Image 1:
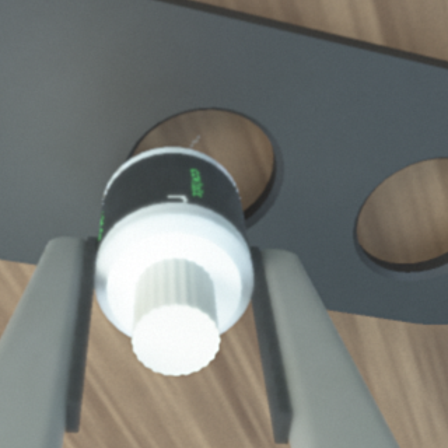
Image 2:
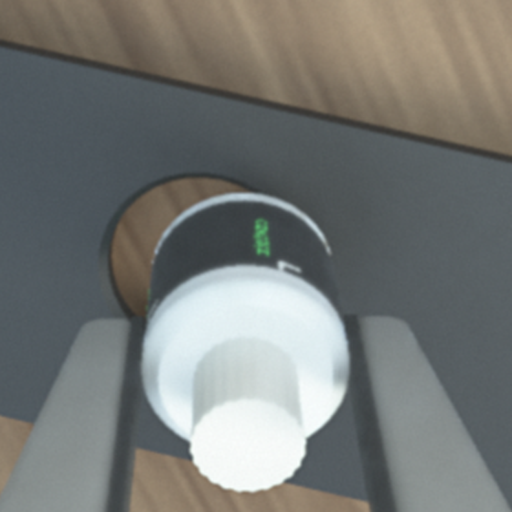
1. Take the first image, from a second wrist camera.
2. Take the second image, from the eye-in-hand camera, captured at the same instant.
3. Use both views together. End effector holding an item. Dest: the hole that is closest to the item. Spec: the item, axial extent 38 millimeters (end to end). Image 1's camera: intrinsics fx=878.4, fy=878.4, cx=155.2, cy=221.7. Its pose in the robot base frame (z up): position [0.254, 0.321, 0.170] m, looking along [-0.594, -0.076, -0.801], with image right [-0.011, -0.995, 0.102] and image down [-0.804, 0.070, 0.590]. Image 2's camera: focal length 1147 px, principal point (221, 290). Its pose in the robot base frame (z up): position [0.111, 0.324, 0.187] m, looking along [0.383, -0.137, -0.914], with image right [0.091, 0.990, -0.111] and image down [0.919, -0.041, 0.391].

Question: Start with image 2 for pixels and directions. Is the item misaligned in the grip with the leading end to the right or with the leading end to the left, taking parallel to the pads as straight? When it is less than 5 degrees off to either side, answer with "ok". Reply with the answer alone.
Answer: ok
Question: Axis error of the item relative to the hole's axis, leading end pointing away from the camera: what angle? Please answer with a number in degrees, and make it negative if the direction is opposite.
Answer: -5
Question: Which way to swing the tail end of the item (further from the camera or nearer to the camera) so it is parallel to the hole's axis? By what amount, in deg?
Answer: 5 degrees nearer
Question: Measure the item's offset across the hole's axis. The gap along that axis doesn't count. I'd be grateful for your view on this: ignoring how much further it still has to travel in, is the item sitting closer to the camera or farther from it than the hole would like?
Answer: closer
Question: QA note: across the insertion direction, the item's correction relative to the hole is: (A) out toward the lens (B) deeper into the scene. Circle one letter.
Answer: B
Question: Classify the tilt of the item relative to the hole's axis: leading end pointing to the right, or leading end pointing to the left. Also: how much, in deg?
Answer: 8 degrees left
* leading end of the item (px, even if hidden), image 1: (171, 205)
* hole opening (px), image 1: (203, 179)
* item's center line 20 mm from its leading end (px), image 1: (173, 267)
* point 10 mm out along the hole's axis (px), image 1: (212, 213)
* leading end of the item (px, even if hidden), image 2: (242, 268)
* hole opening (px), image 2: (201, 273)
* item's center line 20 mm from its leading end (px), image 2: (244, 349)
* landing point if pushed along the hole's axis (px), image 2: (244, 257)
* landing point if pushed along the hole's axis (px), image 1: (168, 191)
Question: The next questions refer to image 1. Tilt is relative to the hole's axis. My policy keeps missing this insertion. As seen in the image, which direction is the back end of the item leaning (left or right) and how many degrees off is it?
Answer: Left, 4 degrees
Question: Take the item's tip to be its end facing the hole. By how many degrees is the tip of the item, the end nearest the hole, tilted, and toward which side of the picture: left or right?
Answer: 4° to the right
